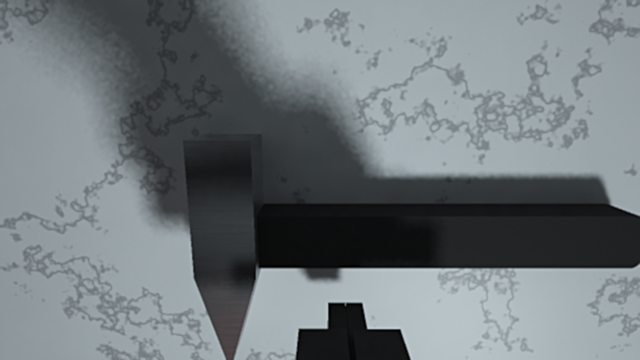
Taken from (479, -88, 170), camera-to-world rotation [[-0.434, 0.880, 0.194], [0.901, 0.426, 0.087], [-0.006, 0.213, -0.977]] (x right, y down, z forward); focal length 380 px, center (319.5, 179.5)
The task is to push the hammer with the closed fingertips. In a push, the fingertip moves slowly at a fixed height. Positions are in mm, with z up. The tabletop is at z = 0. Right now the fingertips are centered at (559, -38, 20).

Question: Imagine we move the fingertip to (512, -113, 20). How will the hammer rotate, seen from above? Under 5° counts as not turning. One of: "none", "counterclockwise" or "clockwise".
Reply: counterclockwise

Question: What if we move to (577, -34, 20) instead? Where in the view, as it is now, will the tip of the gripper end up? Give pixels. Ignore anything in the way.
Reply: (335, 353)

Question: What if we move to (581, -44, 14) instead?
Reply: (312, 343)
